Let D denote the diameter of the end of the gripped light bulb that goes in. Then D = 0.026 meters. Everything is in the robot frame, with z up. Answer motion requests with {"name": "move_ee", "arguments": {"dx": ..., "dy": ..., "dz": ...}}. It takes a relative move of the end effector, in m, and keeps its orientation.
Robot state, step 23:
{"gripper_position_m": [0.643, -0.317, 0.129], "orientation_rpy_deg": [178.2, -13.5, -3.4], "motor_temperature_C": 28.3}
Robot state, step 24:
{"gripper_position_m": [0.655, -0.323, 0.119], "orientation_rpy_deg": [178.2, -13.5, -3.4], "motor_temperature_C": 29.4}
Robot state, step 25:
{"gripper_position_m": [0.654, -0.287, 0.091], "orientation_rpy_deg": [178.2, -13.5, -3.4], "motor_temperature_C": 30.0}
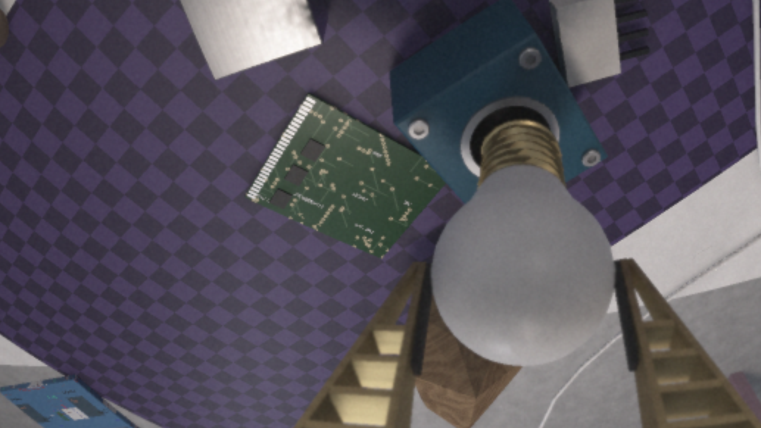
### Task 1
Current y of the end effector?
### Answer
-0.287 m
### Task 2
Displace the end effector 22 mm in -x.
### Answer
{"name": "move_ee", "arguments": {"dx": -0.022, "dy": 0.000, "dz": 0.000}}
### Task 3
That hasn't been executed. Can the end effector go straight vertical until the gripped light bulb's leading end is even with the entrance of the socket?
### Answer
{"name": "move_ee", "arguments": {"dx": 0.000, "dy": 0.000, "dz": -0.003}}
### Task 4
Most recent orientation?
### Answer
[178.2, -13.5, -3.4]
